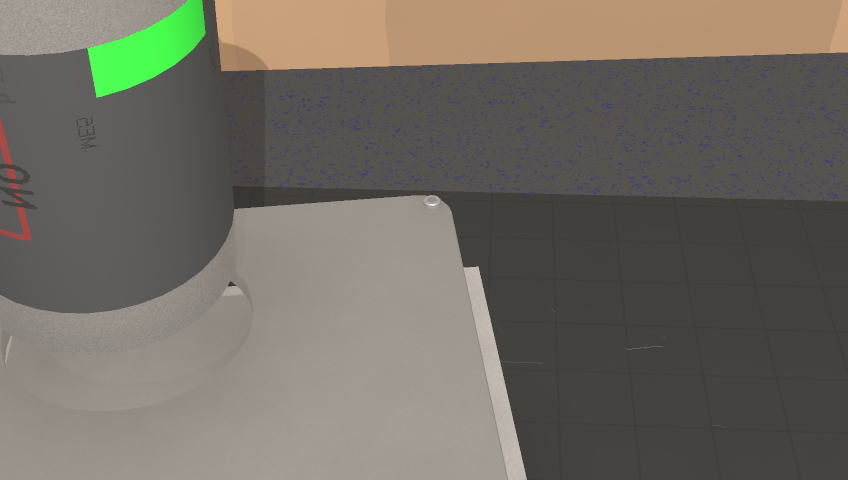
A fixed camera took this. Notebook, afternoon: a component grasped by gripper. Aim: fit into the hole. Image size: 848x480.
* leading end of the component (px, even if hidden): (109, 261)
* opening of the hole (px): (128, 321)
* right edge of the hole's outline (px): (250, 294)
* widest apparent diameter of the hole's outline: 256 px
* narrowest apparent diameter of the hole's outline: 159 px
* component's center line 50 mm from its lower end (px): (78, 108)
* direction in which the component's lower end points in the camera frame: [-0.04, 0.71, 0.70]
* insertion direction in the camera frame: [0.02, 0.79, 0.61]
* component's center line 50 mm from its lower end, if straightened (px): (72, 93)
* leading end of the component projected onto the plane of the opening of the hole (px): (124, 327)
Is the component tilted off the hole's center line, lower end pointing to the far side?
yes
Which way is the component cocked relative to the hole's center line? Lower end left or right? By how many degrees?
left, 1°
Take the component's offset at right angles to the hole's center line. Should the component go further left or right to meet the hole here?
right
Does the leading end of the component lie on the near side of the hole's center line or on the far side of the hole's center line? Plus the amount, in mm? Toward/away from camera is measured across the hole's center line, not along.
near side, 1.9 mm
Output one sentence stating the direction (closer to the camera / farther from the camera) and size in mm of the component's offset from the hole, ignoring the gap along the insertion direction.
The component is 1.9 mm closer to the camera.
